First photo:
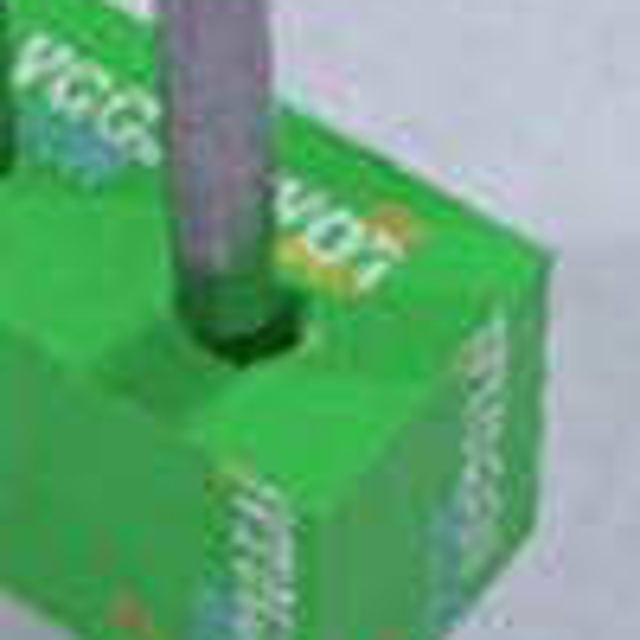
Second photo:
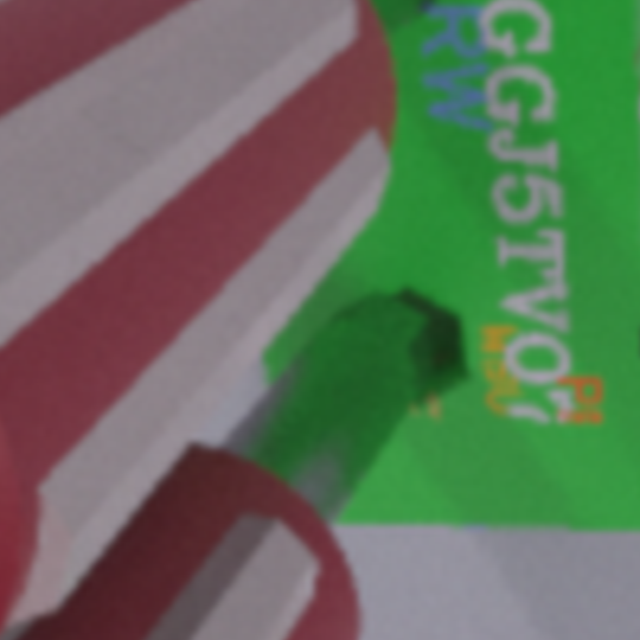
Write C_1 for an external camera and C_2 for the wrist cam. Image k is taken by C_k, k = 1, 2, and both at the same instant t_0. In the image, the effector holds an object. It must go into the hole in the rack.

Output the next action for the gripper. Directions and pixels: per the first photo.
Move the object 2 mm right and 1 mm farther from the camera. Then guide it straight in.
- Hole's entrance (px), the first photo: (249,316)
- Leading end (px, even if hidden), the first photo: (226,300)
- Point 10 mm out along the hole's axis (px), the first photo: (249,238)
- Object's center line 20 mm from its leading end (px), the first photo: (219,142)
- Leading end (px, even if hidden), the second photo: (384,342)
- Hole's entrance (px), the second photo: (410,347)
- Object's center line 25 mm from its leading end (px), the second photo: (313,437)
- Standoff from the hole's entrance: 3 mm
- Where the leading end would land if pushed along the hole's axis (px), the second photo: (391,332)
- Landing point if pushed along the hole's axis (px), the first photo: (227,321)
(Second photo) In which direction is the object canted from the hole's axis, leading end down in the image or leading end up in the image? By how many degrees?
1 degree down
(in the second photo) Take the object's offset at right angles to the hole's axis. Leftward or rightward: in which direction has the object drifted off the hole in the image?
Leftward
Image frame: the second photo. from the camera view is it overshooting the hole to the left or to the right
to the left
